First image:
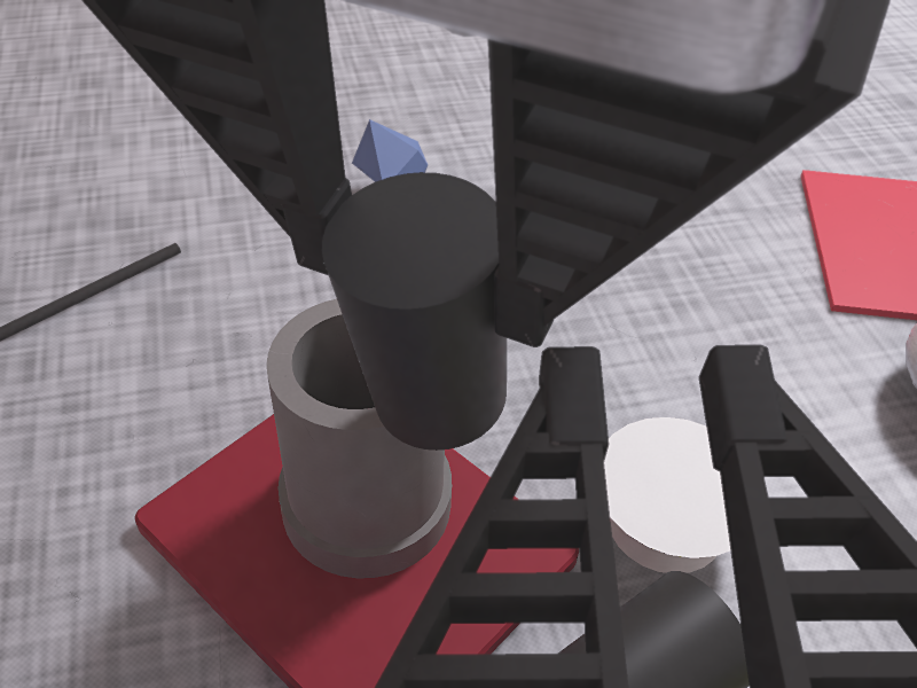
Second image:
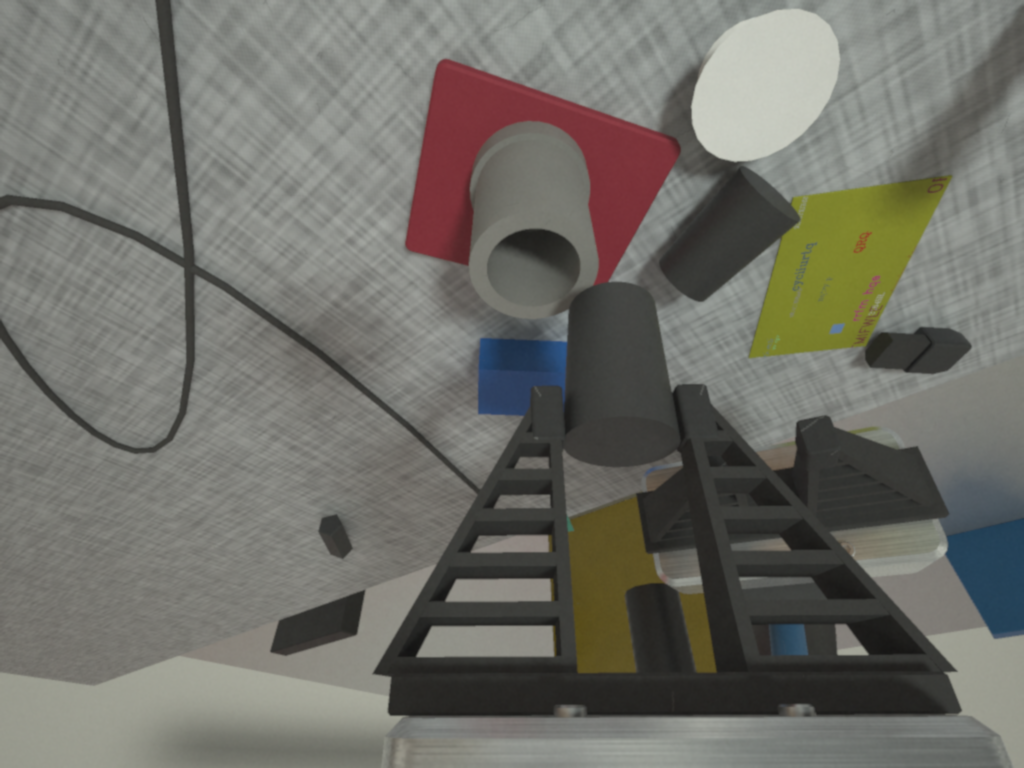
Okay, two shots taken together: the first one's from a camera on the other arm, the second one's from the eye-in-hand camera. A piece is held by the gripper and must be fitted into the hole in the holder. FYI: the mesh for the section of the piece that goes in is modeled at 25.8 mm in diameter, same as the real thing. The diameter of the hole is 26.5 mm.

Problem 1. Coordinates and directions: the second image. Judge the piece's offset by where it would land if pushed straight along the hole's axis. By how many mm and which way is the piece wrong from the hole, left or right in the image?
20 mm right
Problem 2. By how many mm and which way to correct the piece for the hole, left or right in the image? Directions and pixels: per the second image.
20 mm left
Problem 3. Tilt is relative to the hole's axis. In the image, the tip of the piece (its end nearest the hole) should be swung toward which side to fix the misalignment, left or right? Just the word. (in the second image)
left
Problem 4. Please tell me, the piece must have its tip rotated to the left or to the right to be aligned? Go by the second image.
To the left.
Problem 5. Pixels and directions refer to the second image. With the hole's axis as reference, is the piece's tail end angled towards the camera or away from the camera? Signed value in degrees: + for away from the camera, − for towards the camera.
8
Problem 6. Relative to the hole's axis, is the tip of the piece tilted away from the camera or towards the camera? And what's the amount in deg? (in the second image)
Towards, 8°
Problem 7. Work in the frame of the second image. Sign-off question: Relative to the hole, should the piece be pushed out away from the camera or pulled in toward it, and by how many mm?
In toward the camera, 12 mm
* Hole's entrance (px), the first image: (358, 358)
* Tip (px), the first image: (440, 392)
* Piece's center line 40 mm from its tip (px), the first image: (414, 241)
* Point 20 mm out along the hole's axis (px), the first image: (353, 285)
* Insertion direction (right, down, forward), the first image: [-0.04, 0.69, 0.72]
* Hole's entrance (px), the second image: (533, 270)
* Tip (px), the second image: (611, 311)
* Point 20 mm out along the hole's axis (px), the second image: (535, 317)
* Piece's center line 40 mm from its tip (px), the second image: (619, 440)
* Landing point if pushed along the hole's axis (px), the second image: (607, 291)
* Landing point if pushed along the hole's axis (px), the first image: (439, 423)
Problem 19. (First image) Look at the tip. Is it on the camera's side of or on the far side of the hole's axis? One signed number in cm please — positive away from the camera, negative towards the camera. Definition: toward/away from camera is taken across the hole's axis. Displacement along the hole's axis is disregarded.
-1.7
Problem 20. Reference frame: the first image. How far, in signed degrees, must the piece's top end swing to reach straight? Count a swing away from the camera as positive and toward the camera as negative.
+6°
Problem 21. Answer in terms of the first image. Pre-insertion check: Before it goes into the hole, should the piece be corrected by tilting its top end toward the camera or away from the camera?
Its top end should be tilted 6° away from the camera.
